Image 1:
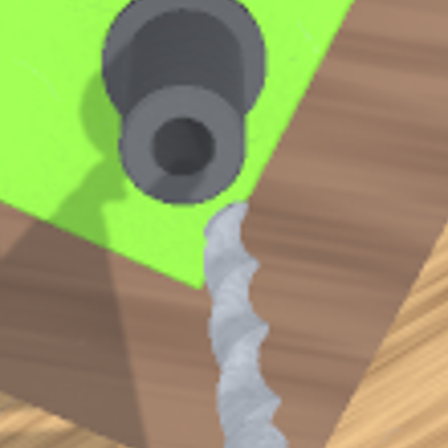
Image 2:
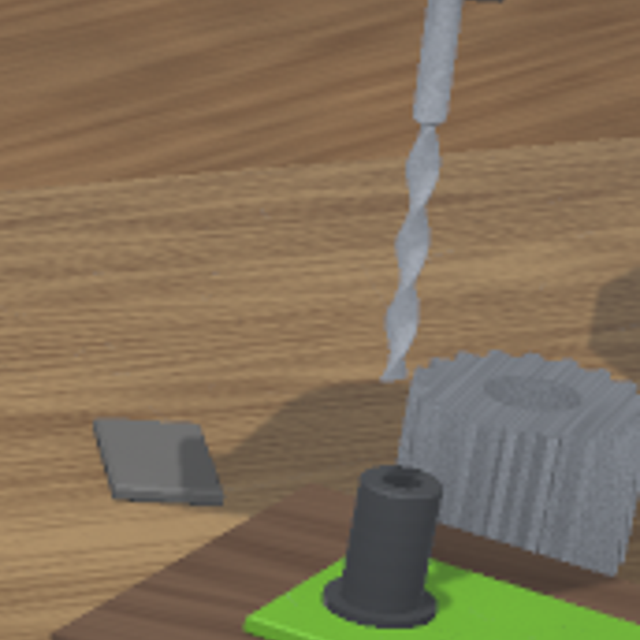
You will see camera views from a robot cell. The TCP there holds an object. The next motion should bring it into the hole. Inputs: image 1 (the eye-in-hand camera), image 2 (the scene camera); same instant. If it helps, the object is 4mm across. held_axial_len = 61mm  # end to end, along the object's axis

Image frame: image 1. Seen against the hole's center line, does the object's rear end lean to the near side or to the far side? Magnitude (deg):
near side, 3°

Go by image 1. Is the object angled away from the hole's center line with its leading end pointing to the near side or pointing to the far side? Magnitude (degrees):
far side, 3°

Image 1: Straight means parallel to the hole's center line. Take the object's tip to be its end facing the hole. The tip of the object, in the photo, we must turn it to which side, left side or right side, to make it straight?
right

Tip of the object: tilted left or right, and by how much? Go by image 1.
Left by 2°

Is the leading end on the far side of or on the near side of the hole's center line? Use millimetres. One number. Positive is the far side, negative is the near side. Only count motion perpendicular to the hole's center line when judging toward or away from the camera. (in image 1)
-1

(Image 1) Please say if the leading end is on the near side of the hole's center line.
yes
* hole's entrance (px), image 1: [183, 148]
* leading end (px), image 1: [225, 219]
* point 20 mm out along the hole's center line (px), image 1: [181, 270]
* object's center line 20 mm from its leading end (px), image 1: [241, 345]
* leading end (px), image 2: [394, 377]
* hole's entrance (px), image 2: [402, 480]
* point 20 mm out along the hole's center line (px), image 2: [429, 330]
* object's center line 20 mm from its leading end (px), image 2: [414, 226]
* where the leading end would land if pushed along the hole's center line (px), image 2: [375, 478]
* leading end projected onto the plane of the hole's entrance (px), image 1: [223, 139]
